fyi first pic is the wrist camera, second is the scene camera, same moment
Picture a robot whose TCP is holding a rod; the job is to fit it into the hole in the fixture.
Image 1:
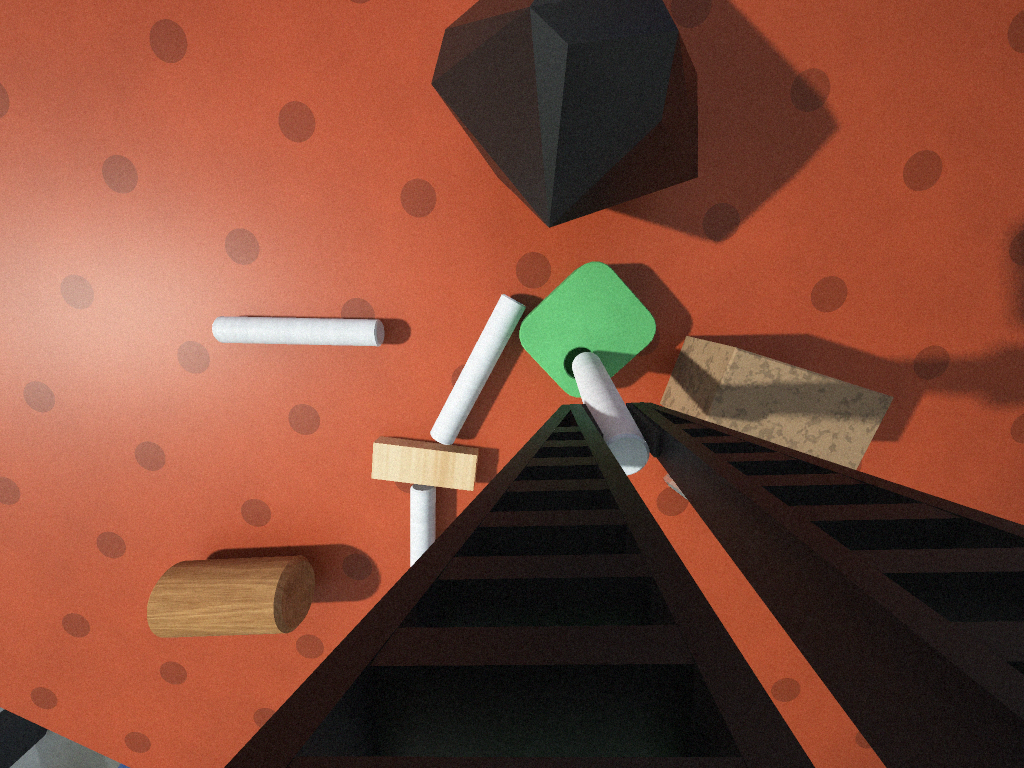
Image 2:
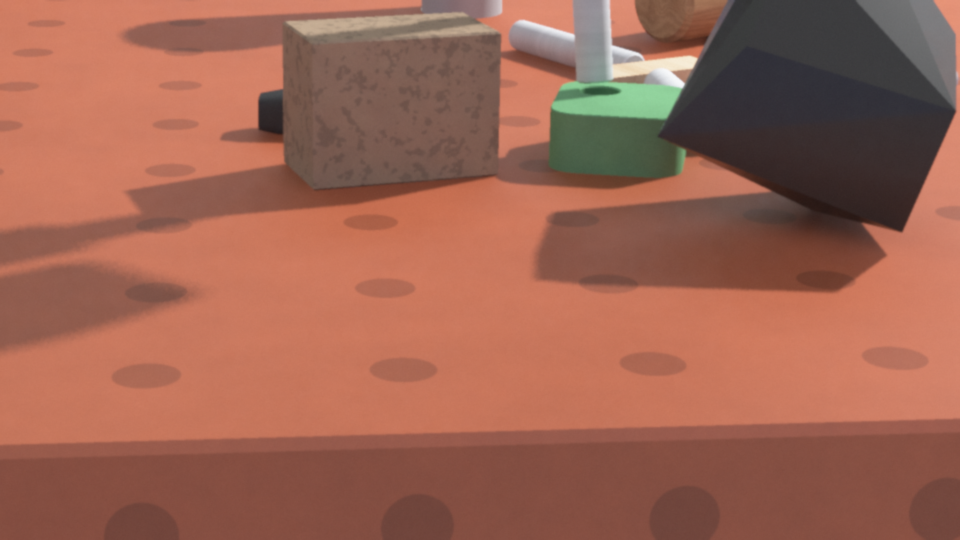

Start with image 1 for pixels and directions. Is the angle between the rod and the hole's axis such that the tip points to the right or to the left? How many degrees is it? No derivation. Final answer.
0.6 degrees right
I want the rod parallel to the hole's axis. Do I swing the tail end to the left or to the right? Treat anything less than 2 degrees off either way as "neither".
neither
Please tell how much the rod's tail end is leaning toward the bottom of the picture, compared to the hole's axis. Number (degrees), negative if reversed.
8.6
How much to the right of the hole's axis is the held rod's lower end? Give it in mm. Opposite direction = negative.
1.6
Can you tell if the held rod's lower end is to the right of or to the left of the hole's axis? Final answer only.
right
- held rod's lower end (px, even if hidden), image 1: (586, 365)
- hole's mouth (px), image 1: (580, 363)
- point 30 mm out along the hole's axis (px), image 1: (594, 379)
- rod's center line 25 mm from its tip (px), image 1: (597, 390)
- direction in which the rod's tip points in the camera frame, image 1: [0.04, -0.35, 0.94]
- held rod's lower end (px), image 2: (595, 81)
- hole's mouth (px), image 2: (599, 90)
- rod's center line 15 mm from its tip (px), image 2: (592, 29)
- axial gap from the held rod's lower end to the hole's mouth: 2.6 mm
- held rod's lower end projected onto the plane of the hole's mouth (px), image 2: (594, 90)
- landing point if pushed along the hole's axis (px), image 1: (585, 364)
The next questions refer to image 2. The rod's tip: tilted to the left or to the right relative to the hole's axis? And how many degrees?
5.3 degrees right
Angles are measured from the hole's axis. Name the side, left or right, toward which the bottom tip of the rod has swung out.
right
